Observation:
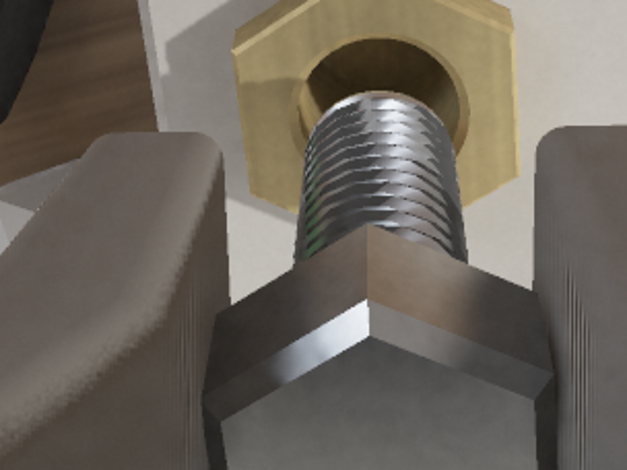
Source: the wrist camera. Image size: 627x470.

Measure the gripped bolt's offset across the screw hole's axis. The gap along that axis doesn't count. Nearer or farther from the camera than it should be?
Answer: farther
